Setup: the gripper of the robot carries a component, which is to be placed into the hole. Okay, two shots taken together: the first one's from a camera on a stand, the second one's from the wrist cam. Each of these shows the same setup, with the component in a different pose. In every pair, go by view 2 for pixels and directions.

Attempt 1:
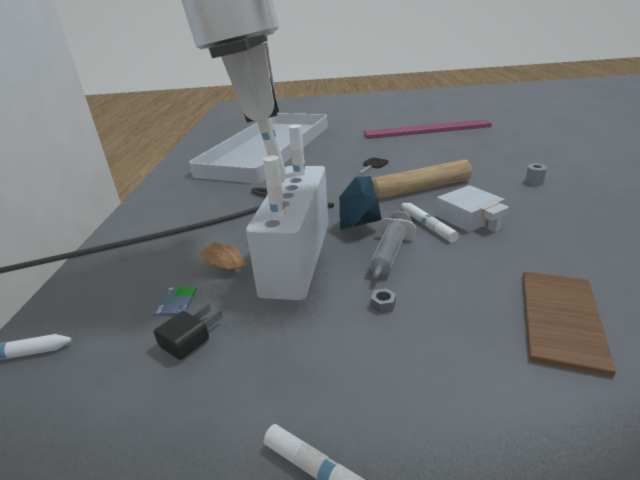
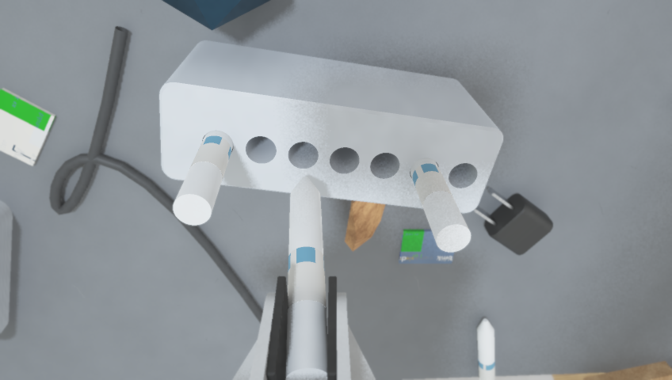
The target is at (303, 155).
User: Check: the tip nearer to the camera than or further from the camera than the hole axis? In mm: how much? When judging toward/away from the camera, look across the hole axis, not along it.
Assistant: 7.0 mm further
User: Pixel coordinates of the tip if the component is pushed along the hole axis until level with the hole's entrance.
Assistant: (305, 172)
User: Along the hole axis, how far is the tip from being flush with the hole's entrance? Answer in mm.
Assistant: 5.4 mm

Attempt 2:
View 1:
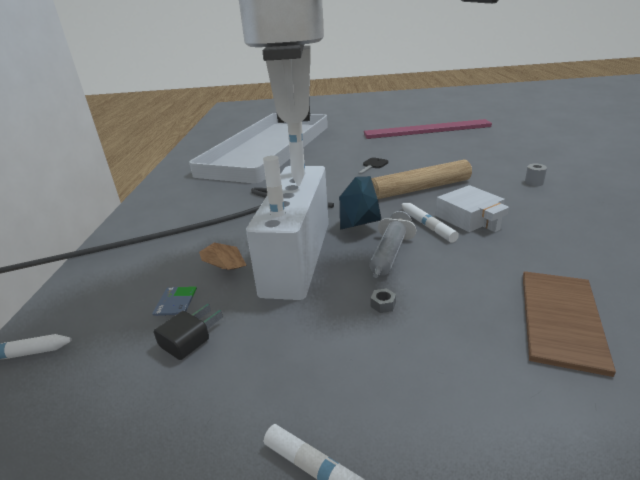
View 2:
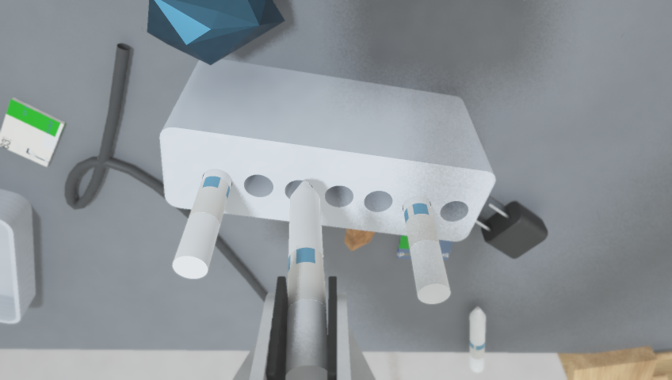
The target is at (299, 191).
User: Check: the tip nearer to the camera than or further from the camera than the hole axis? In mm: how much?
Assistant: 6.4 mm nearer
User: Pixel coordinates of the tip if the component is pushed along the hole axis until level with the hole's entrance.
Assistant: (305, 179)
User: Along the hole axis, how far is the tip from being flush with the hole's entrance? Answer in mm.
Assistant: 2.9 mm

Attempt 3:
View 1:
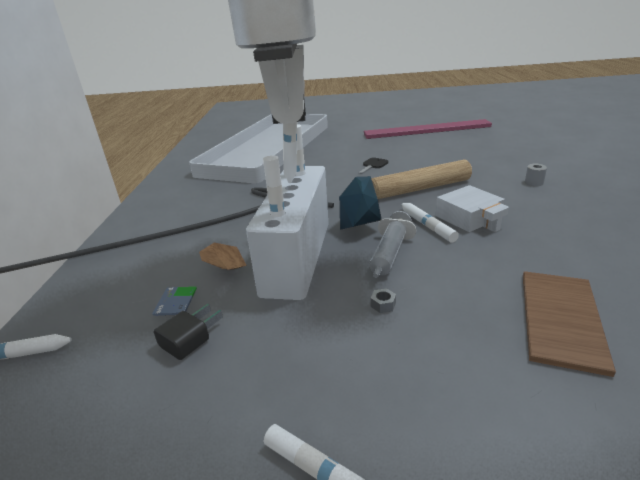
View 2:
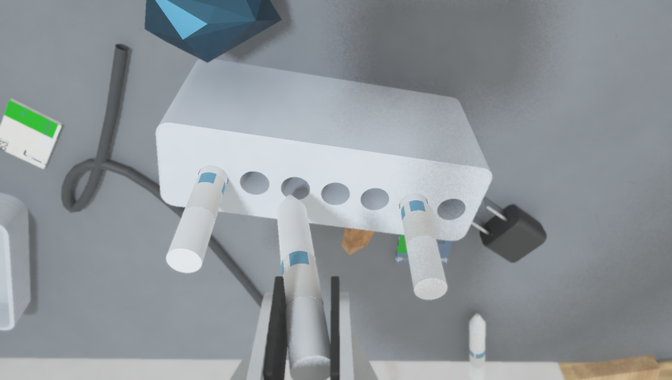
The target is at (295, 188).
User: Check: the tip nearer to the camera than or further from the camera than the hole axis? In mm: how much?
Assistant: 1.5 mm further
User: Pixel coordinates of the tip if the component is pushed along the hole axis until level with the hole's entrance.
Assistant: (290, 191)
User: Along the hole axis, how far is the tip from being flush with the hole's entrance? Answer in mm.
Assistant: 4.1 mm

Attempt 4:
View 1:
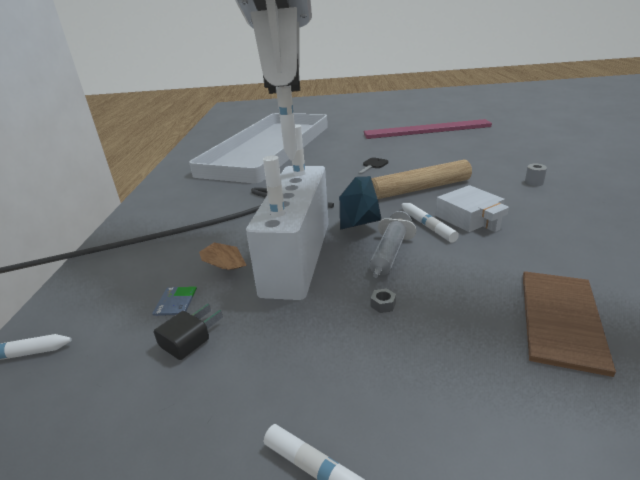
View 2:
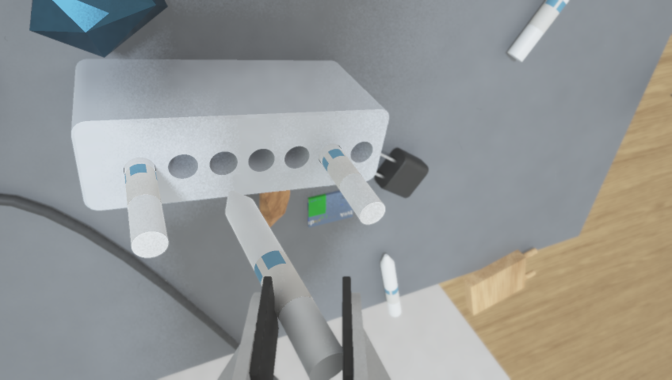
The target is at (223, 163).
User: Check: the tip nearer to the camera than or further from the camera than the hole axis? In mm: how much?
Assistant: 2.5 mm nearer
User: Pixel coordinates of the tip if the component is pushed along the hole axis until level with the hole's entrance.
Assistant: (218, 159)
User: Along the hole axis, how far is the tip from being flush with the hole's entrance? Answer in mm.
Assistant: 23.5 mm

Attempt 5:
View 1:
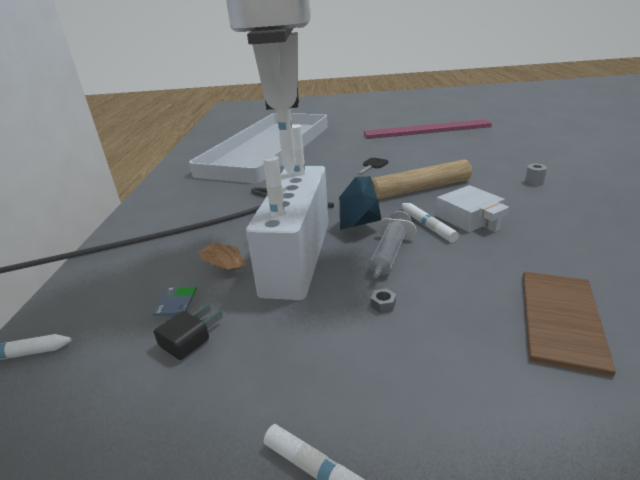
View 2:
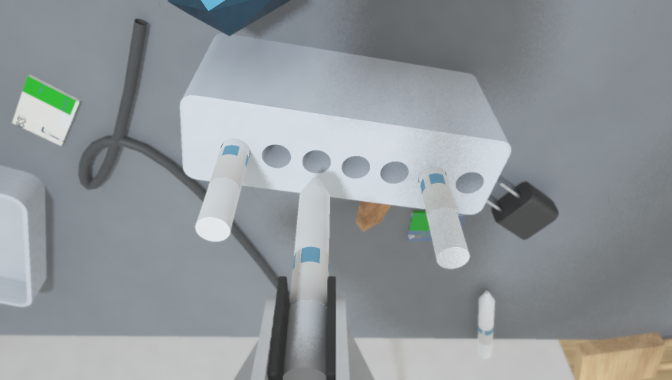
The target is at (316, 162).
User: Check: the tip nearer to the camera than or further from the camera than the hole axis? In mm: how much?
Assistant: 0.0 mm
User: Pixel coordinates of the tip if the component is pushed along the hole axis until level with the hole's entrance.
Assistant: (316, 162)
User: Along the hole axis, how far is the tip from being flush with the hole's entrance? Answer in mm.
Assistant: 11.3 mm
